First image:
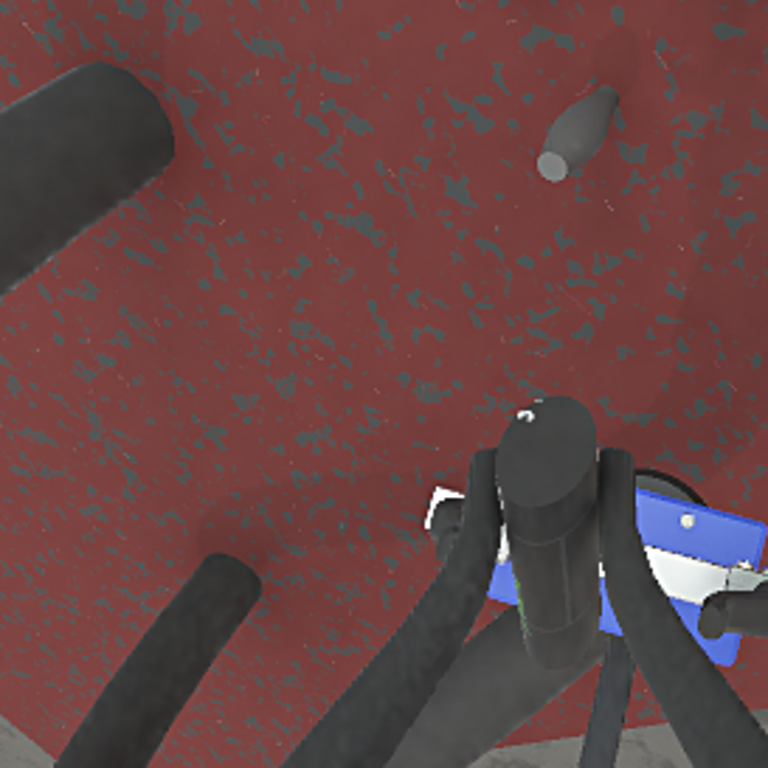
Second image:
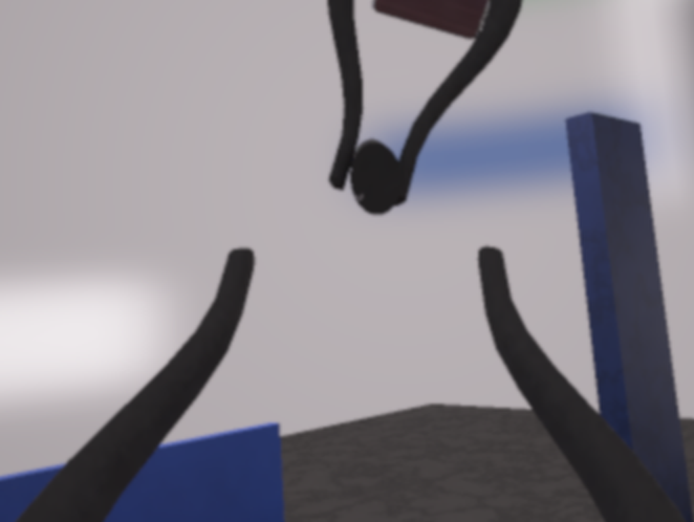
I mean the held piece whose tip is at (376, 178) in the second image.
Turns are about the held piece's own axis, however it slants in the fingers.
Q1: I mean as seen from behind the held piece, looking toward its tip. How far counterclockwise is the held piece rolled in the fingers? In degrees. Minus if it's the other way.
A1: -20
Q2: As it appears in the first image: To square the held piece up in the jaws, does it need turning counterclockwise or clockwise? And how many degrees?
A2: Counterclockwise, 20 deg
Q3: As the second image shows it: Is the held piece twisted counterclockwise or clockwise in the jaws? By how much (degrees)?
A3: Counterclockwise, 20 deg
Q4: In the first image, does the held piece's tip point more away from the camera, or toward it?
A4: Away
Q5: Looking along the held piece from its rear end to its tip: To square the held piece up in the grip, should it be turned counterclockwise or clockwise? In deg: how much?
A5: Counterclockwise, 20 deg
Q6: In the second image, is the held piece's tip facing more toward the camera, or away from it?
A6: Toward
